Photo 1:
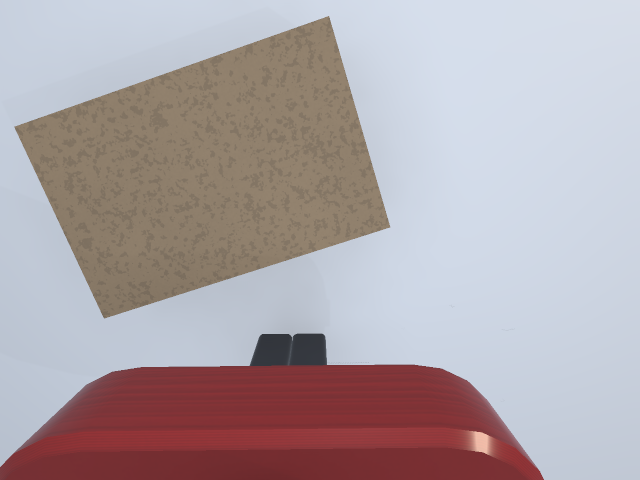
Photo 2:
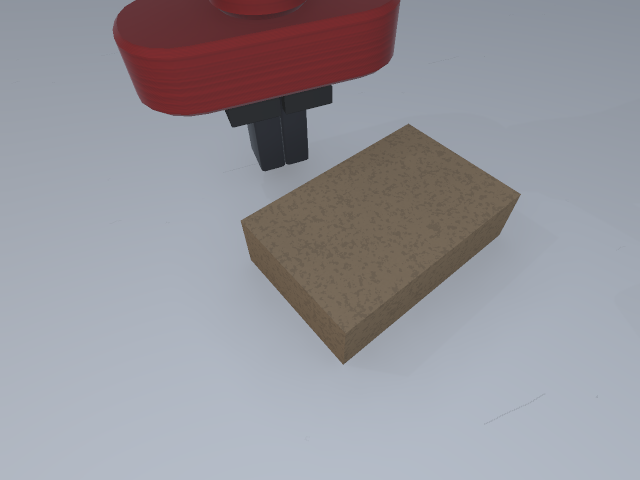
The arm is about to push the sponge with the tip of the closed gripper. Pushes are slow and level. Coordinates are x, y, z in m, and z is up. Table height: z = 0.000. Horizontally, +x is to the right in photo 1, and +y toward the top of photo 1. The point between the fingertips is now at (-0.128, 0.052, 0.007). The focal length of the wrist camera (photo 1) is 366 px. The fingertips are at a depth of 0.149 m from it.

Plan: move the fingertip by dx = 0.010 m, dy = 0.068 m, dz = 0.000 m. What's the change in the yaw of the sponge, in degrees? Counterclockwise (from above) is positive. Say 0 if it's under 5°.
28

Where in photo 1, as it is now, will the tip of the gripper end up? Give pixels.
(317, 190)

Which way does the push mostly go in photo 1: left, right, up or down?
up
